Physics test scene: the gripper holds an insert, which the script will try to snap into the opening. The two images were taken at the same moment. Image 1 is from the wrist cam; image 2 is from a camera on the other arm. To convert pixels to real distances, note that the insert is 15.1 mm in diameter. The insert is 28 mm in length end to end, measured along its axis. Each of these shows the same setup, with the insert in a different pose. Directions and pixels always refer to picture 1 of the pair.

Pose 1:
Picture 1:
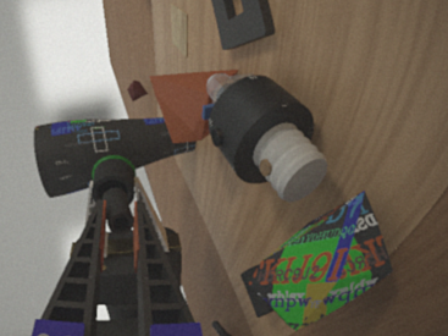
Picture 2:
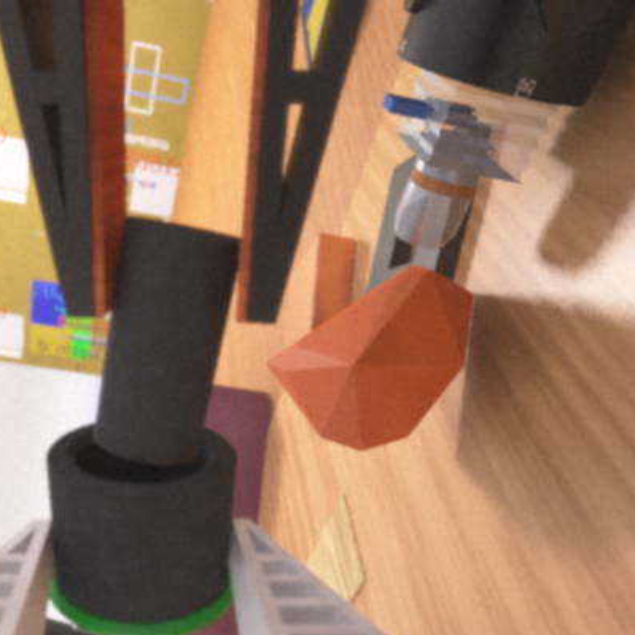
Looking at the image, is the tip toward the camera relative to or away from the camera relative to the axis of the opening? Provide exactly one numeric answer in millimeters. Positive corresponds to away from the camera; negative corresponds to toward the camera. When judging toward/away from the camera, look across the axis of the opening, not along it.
2
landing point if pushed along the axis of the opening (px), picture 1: (114, 196)
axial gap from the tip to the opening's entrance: 2 mm

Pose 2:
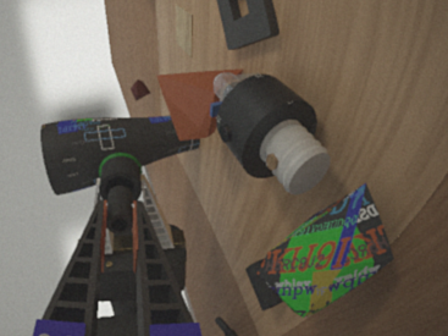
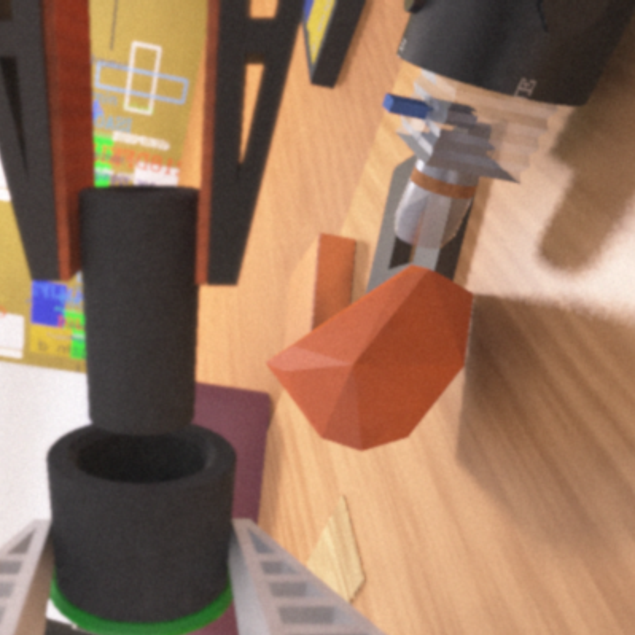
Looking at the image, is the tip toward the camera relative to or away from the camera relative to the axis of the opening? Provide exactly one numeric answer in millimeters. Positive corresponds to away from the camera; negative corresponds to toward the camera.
0
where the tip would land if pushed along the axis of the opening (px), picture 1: (120, 190)
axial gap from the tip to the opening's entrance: 5 mm

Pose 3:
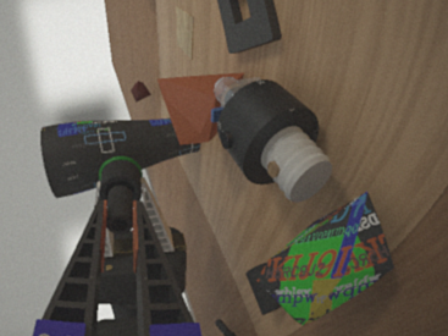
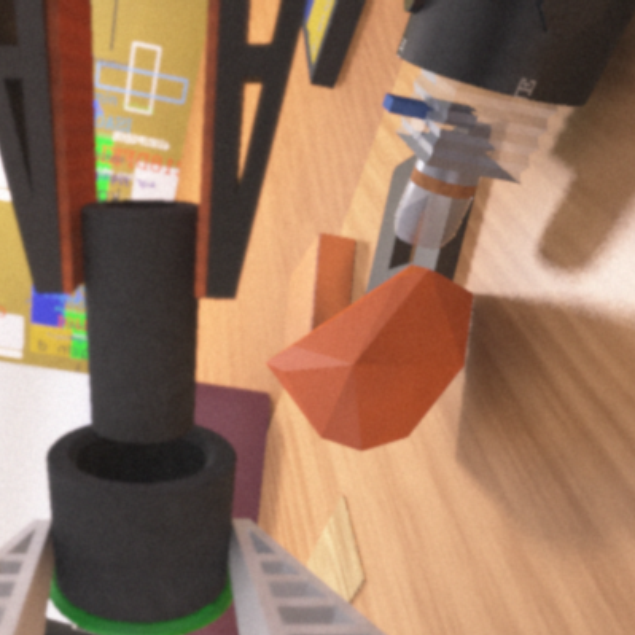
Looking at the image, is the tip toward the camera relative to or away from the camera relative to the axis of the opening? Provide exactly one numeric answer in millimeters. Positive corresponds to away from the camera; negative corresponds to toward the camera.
-2
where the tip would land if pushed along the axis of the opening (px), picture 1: (120, 192)
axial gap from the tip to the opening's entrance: 4 mm

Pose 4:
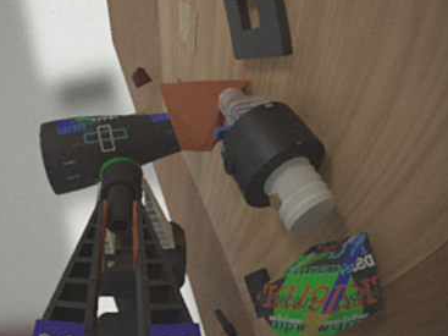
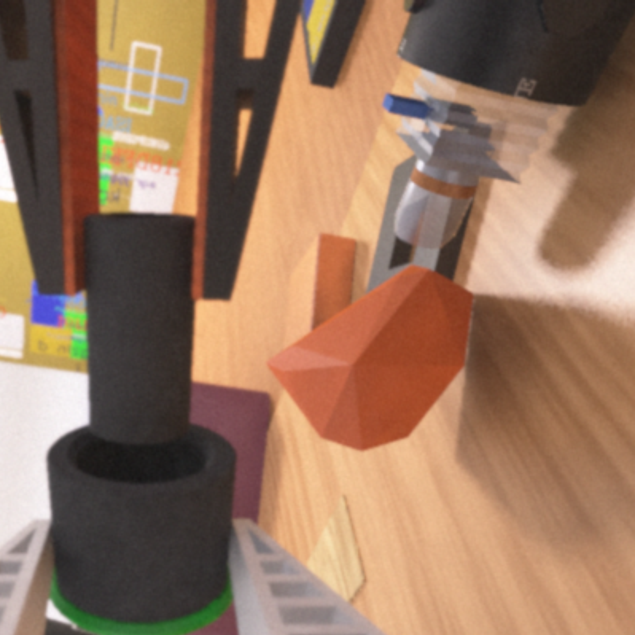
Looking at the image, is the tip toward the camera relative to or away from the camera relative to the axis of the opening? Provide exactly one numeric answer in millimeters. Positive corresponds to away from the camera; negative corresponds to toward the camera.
-4
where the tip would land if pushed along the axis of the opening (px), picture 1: (119, 192)
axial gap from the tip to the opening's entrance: 2 mm
